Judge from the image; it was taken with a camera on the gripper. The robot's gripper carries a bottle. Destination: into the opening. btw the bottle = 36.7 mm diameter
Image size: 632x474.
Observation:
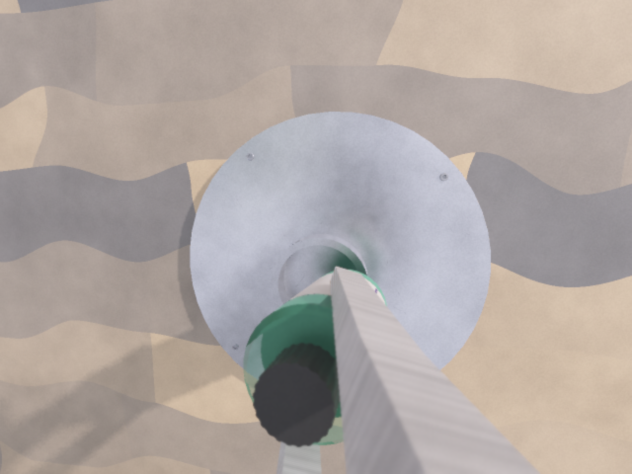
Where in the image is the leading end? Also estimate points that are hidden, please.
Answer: (346, 308)
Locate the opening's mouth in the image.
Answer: (318, 286)
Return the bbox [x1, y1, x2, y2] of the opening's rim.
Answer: [278, 245, 361, 326]
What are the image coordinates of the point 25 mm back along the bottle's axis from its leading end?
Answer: (337, 324)
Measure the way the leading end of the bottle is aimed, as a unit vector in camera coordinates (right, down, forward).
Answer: [0.25, -0.06, 0.97]
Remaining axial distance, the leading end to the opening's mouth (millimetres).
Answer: 18.4 mm
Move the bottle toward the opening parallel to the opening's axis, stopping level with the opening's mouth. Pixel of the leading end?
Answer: (347, 295)
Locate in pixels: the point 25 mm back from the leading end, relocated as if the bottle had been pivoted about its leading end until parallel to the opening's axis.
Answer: (344, 331)
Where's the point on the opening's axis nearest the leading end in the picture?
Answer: (314, 297)
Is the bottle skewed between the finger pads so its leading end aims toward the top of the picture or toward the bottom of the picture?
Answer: Down
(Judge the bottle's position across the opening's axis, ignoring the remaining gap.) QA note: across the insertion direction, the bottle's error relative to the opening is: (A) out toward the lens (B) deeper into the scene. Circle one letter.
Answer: B
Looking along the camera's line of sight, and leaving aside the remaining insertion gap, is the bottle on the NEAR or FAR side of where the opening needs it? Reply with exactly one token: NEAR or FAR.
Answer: FAR
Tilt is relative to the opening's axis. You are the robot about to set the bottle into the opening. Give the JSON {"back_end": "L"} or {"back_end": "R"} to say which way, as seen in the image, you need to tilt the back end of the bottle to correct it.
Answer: {"back_end": "R"}
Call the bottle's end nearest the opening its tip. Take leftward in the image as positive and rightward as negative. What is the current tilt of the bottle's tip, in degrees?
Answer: -8°
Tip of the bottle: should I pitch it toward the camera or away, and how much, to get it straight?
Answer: Toward, 4°
